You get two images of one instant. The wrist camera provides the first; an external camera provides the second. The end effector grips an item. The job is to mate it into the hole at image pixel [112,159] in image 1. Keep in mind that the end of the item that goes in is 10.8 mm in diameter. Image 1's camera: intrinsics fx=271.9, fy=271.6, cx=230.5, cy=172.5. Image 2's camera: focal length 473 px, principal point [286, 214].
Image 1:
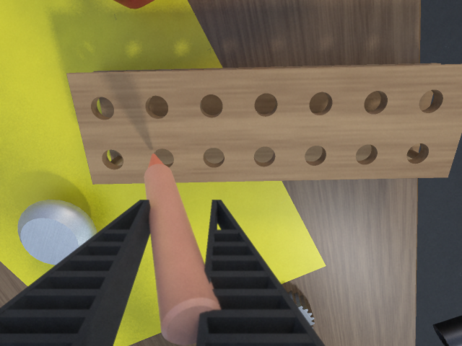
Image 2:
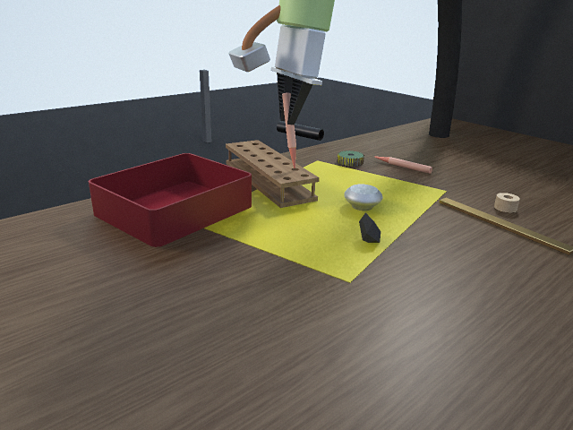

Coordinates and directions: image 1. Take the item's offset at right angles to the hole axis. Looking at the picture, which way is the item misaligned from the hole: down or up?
Up

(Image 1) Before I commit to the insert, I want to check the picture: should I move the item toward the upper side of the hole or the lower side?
Move it toward the lower side in the picture.

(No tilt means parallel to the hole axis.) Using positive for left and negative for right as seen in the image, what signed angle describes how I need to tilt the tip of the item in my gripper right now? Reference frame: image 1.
-19°

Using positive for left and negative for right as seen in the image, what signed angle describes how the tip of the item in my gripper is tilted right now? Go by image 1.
19°

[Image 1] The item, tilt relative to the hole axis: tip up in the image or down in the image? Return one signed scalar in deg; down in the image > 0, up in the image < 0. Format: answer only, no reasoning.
0

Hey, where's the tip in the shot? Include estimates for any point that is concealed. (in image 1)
[153, 155]

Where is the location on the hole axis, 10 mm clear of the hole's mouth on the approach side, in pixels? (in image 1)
[105, 166]

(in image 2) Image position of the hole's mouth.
[304, 175]

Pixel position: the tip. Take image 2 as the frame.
[294, 168]

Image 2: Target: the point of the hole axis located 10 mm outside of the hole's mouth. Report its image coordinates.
[305, 169]

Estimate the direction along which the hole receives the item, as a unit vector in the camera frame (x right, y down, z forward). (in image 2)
[-0.03, 0.91, 0.42]

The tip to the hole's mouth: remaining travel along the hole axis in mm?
3.7 mm

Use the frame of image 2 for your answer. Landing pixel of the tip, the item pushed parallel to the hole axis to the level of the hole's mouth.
[294, 170]

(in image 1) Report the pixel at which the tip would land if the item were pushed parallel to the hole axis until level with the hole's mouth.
[155, 153]

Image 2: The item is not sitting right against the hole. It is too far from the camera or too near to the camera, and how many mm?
Too far from the camera, by 19.8 mm.

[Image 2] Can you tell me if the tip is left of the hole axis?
Yes
